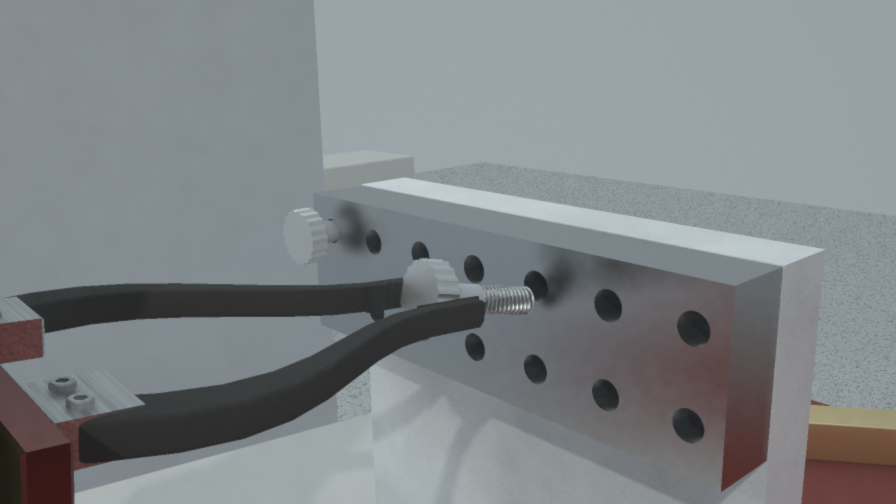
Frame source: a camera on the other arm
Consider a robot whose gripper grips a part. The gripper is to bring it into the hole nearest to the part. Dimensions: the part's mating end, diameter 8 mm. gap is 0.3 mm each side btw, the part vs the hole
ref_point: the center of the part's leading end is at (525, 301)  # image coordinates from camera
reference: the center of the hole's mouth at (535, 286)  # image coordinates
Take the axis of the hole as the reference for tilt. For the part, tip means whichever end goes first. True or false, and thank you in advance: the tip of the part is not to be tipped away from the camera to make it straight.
False
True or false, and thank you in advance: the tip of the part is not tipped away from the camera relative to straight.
True
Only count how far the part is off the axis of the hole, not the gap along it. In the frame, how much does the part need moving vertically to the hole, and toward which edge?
3.1 mm, toward the top edge
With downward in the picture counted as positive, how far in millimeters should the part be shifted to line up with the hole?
-3.1 mm
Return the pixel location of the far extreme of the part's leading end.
(517, 304)
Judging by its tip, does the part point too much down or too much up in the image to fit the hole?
down
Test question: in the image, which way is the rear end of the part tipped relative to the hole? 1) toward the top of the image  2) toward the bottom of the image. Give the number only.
1
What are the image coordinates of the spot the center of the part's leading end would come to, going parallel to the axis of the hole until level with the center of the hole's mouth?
(535, 298)
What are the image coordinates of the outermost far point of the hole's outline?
(525, 289)
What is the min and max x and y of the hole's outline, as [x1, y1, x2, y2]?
[524, 270, 547, 301]
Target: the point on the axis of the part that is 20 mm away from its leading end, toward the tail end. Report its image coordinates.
(463, 298)
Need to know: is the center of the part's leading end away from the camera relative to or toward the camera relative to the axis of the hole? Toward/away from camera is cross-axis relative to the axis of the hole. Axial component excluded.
Away
